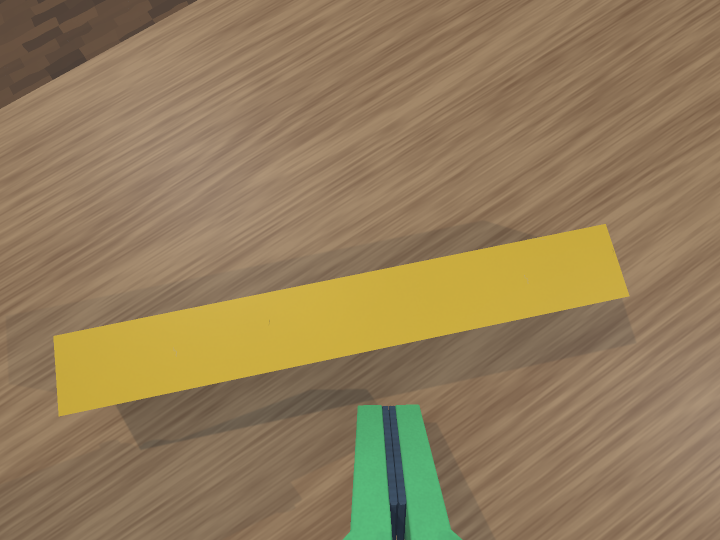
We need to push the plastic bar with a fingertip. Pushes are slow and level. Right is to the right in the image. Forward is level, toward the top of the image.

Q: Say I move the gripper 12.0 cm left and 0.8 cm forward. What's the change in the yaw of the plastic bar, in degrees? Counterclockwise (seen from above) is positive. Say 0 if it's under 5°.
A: 0
